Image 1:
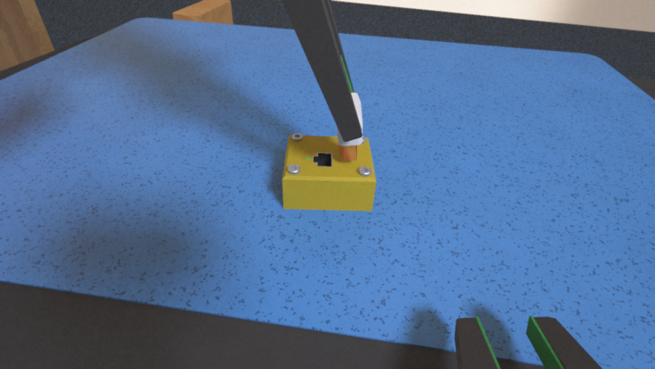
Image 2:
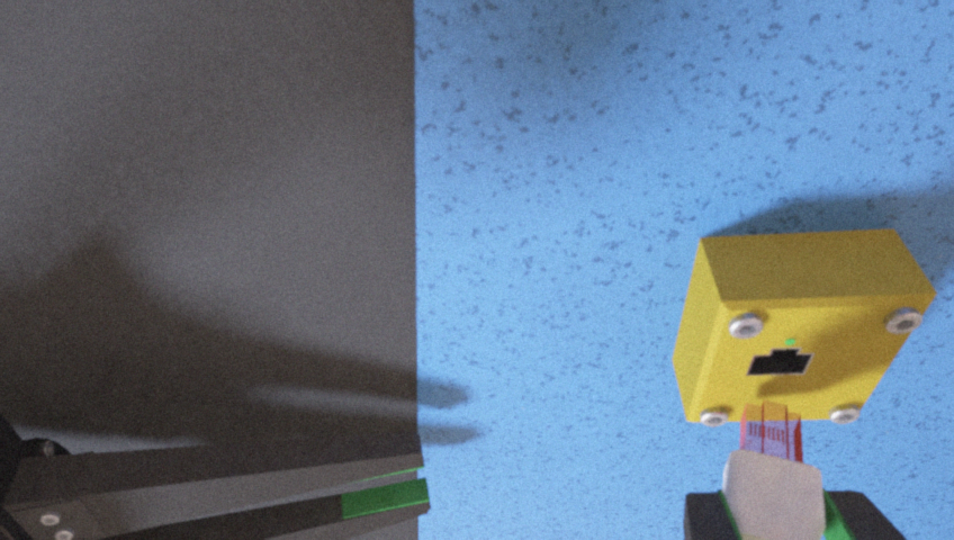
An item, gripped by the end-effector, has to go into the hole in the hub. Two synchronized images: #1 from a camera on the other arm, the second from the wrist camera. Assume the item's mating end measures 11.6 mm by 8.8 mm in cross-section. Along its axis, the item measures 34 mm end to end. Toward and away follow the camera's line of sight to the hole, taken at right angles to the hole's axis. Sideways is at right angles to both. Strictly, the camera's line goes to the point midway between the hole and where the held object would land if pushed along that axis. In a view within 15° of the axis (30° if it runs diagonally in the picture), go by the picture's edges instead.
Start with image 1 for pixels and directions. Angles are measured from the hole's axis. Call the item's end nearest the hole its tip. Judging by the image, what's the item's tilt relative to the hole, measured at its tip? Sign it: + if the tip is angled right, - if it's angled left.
5°
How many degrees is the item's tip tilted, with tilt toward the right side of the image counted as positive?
5°
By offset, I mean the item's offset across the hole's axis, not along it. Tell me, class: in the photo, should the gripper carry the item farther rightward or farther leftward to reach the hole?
It should carry it farther leftward.
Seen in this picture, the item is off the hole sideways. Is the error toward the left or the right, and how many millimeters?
Toward the right, 12.9 mm
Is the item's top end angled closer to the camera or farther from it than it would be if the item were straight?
It's angled closer to the camera.
